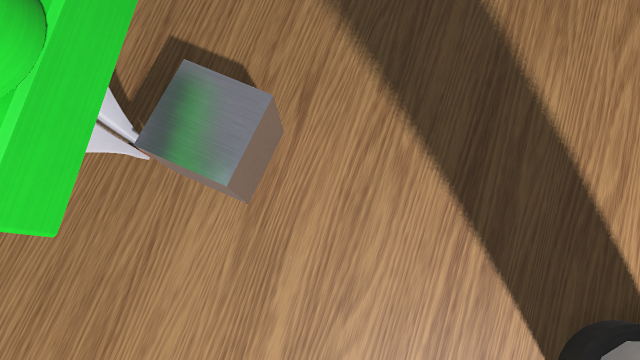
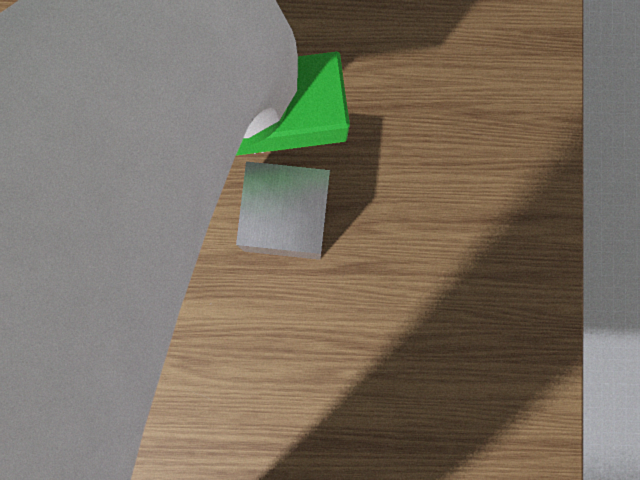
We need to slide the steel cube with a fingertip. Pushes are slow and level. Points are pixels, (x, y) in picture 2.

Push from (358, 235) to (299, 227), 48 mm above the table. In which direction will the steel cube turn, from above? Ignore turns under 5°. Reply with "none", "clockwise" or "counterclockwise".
clockwise
